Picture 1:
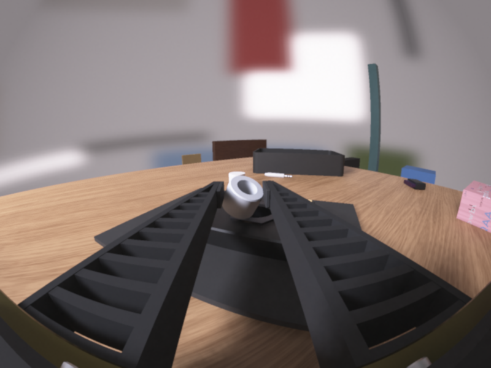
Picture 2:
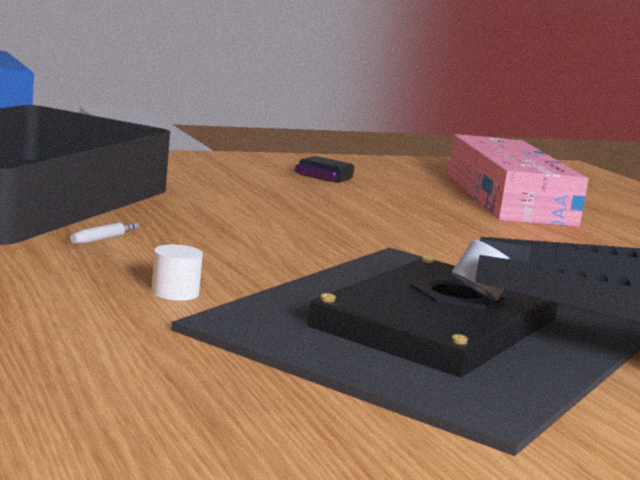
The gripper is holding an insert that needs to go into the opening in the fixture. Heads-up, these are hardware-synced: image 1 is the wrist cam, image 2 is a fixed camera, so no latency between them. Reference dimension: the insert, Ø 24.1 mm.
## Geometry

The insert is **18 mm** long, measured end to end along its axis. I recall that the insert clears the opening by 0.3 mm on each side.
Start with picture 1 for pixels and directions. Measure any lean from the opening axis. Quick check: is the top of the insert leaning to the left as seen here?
No.

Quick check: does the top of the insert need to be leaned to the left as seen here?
Yes.

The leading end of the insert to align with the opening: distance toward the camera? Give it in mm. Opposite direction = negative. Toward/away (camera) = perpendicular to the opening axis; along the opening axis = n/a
-7.1

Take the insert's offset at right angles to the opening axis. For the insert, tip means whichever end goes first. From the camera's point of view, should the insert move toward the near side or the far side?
Toward the far side.

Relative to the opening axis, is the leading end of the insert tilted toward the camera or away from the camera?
Away

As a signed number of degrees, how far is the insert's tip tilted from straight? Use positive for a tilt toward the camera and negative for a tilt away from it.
-24°

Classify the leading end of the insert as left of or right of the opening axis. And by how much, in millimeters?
12.8 mm left

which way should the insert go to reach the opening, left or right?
right

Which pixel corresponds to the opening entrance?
[255, 210]

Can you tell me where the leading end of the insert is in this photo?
[238, 205]

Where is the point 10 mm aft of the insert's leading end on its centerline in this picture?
[243, 195]

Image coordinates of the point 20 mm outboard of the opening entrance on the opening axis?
[255, 184]

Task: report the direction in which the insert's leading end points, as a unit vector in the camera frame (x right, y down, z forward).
[-0.35, 0.73, 0.59]

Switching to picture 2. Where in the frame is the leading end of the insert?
[474, 286]

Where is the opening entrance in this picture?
[458, 289]

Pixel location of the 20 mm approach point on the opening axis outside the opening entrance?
[464, 248]

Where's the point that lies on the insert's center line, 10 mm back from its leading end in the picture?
[485, 267]

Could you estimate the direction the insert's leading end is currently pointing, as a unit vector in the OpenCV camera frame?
[-0.54, 0.84, -0.07]

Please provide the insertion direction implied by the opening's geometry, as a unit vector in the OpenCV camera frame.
[-0.12, 0.96, 0.26]

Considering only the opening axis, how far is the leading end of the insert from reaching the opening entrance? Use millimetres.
6.5 mm

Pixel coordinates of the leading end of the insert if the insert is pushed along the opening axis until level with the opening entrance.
[471, 299]

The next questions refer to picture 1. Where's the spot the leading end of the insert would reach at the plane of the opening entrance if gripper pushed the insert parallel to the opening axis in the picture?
[238, 214]

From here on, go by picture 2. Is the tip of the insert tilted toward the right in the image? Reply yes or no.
no

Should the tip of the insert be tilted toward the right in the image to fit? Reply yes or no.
yes
